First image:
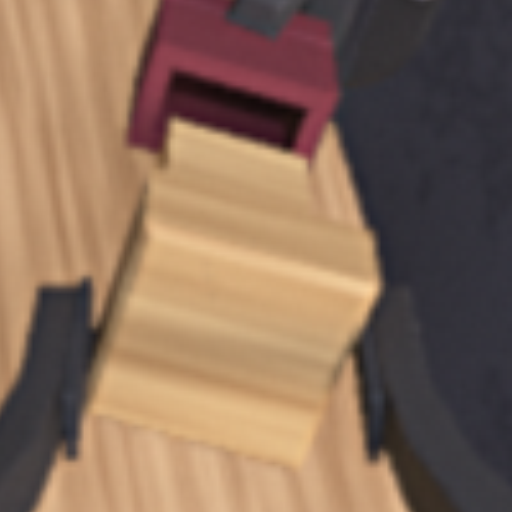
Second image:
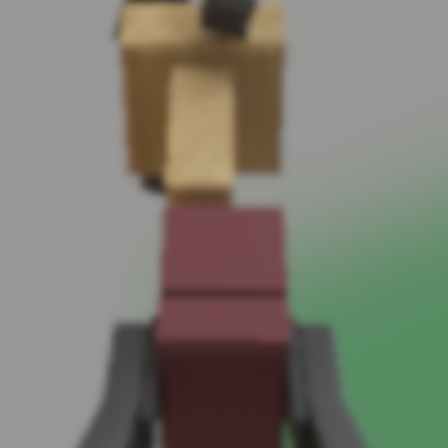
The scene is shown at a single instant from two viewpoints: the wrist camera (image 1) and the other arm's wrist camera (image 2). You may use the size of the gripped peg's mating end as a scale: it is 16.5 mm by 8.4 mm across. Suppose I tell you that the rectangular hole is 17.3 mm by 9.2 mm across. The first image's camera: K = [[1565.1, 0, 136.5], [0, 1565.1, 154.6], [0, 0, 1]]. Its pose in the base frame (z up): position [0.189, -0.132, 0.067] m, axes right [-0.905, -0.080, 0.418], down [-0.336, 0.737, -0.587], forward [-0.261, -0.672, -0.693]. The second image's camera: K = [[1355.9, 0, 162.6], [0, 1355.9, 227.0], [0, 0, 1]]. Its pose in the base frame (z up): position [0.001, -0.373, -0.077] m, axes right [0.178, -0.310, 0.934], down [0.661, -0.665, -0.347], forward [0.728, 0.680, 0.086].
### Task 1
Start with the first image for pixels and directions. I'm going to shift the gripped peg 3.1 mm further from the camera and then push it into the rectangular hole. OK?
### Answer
No. That move goes the wrong way. Shift the gripped peg 3.1 mm nearer to the camera. Then guide it straight in.
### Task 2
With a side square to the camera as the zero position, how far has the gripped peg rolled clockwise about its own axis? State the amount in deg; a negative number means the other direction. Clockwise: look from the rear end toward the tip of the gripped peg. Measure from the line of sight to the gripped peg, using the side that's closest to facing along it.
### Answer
17
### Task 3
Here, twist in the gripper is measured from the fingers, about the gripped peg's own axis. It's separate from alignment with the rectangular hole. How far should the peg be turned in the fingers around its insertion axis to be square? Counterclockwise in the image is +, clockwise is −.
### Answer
18°
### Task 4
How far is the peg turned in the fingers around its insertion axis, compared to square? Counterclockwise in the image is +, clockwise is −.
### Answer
-18°
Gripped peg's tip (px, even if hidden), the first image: (228, 167)
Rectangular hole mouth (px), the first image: (229, 120)
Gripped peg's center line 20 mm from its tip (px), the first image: (226, 253)
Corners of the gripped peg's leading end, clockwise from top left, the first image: (175, 122), (300, 159), (280, 211), (157, 175)
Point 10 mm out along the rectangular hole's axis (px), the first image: (228, 158)
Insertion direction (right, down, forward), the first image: [0.06, -0.46, 0.89]
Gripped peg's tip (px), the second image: (200, 236)
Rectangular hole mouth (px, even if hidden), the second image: (223, 275)
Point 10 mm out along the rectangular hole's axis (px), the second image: (223, 223)
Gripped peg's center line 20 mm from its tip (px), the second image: (202, 143)
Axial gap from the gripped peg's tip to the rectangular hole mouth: 6.4 mm
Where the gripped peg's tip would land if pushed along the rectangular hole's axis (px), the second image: (199, 270)
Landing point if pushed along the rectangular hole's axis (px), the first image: (228, 143)
